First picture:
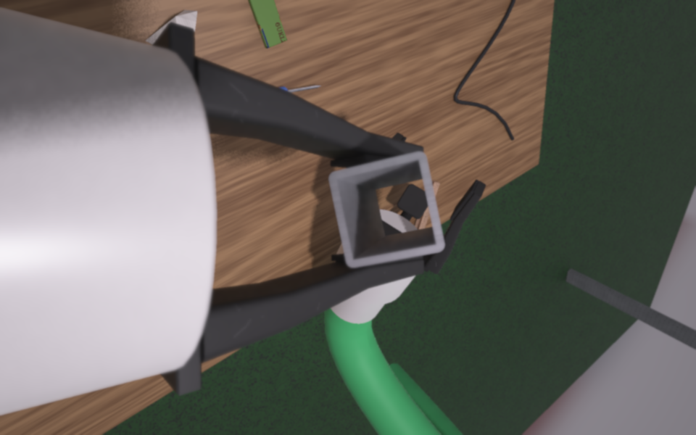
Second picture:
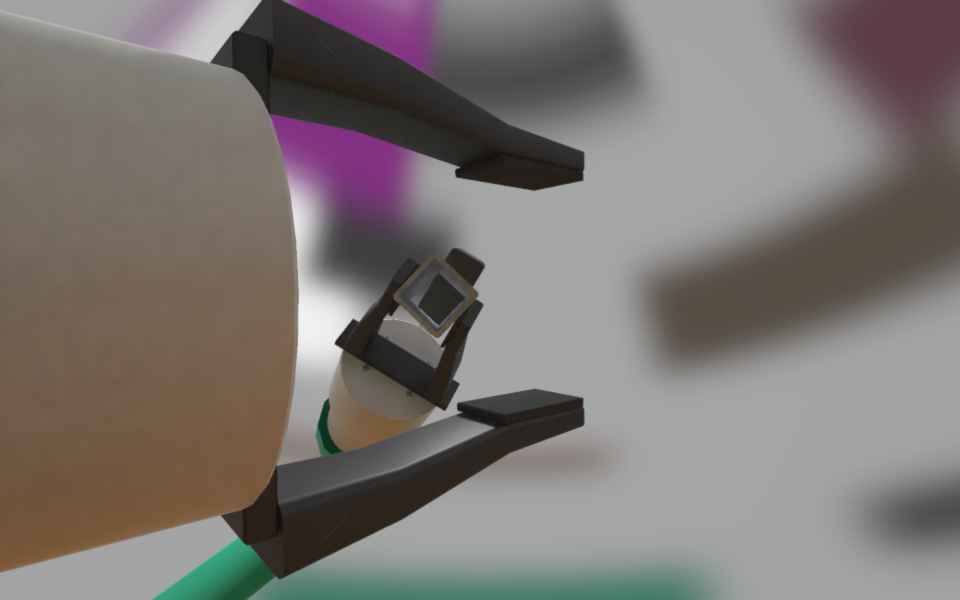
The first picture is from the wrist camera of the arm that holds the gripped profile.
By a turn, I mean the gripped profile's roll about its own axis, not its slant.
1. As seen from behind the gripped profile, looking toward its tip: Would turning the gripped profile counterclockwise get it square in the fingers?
No
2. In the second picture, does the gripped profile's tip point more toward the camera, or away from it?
Toward
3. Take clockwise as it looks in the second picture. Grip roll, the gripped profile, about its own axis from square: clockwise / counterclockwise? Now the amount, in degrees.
11.5 deg clockwise
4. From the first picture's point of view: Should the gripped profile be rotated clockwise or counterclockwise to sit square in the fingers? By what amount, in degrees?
11.5 deg clockwise
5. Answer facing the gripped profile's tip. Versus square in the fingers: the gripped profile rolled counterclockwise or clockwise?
Clockwise
